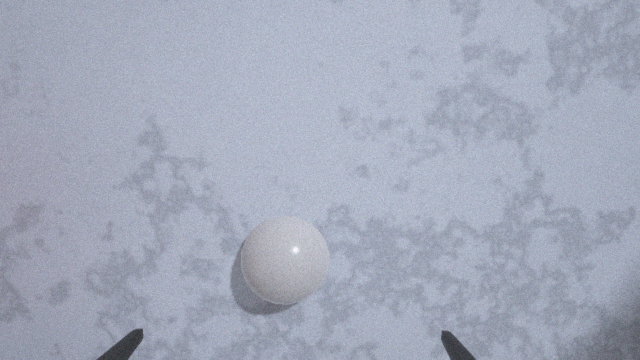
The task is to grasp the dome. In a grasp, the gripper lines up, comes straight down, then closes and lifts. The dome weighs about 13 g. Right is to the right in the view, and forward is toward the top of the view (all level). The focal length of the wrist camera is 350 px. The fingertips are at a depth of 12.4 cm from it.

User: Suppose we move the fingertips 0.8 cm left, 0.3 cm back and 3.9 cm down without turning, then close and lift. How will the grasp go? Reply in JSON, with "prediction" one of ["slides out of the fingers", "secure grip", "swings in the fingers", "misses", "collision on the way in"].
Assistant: {"prediction": "slides out of the fingers"}
